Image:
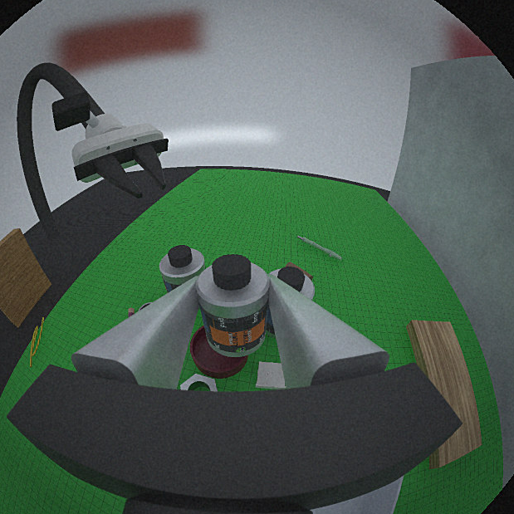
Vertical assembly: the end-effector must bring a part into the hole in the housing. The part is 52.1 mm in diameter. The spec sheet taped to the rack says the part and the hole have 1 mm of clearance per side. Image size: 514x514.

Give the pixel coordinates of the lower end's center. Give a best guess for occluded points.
[236, 333]
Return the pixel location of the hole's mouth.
[219, 344]
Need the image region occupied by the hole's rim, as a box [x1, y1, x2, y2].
[192, 322, 246, 369]
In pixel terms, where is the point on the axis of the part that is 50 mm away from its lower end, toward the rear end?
[233, 291]
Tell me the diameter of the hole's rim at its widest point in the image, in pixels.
54 px
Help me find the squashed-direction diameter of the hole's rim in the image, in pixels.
47 px
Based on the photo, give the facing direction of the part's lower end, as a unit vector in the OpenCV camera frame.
[0.04, 0.80, 0.60]
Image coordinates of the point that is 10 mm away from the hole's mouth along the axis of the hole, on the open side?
[218, 339]
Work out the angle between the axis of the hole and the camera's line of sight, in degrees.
29°
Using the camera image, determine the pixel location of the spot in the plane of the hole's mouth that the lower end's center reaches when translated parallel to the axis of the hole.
[236, 346]
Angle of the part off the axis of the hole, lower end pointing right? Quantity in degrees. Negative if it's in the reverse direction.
+1
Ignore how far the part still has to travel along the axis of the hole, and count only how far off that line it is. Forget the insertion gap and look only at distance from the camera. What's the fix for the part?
Move it away from the camera.
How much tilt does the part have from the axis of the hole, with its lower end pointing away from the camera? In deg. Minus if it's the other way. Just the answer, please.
-6
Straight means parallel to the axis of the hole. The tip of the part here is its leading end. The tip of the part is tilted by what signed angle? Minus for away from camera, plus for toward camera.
+6°
